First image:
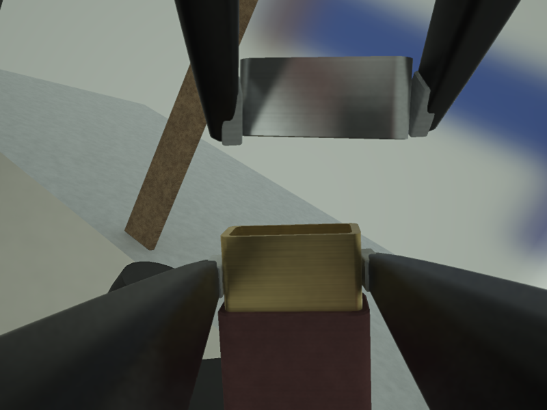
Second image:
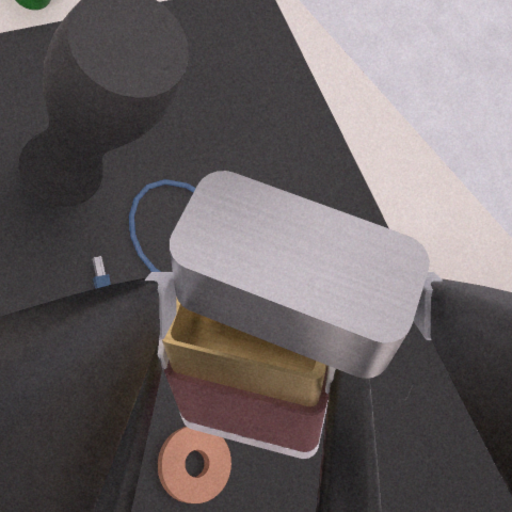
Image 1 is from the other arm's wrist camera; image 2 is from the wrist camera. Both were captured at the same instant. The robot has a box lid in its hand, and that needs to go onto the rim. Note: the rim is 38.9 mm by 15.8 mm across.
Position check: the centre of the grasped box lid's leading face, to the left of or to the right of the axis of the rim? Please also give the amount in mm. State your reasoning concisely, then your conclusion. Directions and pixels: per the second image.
Leading end at [290, 296], rim at [247, 328]
Gap along the axis ≈ 25.8 mm
Pushed straight on, it lands at [288, 342]
Its miss has a component of 40.8 px to the right
Scale that way ≈ 4.31 px/mm
Offset = 40.8 / 4.31 = 9.5 mm
So: 9.5 mm right

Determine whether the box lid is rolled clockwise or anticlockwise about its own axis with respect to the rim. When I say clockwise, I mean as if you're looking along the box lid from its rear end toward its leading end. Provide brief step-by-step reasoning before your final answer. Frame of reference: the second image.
Across its leading end, its midline runs from [189, 257] to [396, 336]
Matched to the rim, that would run from [184, 268] to [399, 324]
So it's rolled about 7° clockwise
So: clockwise

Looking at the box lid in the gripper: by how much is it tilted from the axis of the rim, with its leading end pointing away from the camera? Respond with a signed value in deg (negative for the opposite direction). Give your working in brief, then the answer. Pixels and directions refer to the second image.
If it were straight, the box lid would be seen about 24° from end-on
It's seen about 24° from end-on
Its rear end leans 24 - 24 = 0°
So: 0

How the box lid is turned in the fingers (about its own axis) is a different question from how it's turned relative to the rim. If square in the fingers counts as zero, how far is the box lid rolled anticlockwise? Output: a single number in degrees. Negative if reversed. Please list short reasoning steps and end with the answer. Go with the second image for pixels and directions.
Across its leading end, its midline runs from [189, 257] to [396, 336]
Square in the fingers, that would run from [179, 293] to [400, 298]
So it's rolled about 21° clockwise
So: -21

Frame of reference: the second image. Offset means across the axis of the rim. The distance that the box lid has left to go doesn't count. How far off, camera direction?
3.5 mm too close to the camera.

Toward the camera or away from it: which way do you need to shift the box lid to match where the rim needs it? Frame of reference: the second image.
Away

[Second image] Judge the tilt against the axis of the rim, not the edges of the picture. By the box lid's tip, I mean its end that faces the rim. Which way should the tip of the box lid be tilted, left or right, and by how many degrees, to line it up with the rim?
Right, 4 degrees

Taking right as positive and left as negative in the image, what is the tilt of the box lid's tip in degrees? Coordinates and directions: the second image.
-4°
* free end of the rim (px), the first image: [291, 229]
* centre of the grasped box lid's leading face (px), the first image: [323, 137]
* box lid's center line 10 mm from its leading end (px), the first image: [324, 100]
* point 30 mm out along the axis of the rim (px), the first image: [286, 123]
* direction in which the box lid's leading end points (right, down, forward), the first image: [-0.02, 0.99, 0.15]
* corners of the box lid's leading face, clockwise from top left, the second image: [210, 215], [411, 290], [381, 387], [166, 302]
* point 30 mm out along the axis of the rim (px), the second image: [242, 271]
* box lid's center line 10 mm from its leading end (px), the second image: [295, 274]
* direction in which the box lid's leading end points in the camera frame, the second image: [-0.05, 0.52, 0.85]
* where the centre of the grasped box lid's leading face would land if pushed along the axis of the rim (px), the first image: [326, 229]

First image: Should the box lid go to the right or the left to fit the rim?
It should go to the left.

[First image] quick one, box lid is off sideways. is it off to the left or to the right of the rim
to the right
